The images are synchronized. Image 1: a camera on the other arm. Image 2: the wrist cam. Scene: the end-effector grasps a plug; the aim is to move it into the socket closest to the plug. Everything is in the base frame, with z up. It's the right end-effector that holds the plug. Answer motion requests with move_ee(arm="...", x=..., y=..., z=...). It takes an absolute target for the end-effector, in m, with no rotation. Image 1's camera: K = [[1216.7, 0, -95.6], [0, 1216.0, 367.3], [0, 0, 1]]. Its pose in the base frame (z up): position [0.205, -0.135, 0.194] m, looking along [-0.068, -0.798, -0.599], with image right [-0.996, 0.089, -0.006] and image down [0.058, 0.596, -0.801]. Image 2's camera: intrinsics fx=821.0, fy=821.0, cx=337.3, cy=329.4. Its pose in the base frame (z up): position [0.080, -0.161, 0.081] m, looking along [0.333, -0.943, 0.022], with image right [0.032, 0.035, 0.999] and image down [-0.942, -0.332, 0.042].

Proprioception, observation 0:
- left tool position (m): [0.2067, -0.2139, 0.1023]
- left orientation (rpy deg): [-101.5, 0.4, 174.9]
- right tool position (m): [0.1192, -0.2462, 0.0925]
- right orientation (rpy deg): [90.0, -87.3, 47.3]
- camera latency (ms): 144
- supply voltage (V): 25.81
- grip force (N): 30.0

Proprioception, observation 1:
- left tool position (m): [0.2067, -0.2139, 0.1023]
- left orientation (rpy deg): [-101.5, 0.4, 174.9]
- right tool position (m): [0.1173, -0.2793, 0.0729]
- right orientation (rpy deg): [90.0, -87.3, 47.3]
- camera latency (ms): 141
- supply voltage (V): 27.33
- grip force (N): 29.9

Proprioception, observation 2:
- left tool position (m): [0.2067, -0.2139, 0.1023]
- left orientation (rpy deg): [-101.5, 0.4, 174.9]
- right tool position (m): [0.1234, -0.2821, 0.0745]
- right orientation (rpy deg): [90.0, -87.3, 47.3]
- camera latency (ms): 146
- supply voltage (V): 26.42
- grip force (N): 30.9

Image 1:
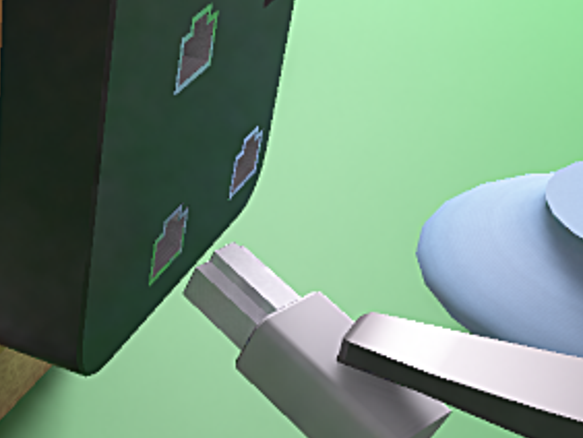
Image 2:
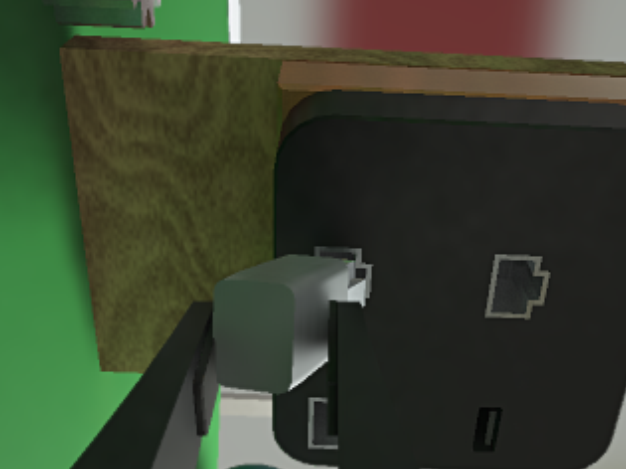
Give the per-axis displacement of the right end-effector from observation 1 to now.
[0.0061, -0.0028, 0.0016]
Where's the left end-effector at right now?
[0.2067, -0.2139, 0.1023]
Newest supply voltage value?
26.42 V
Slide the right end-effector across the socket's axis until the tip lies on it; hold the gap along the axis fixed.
move_ee(arm="right", x=0.1217, y=-0.2843, z=0.0746)
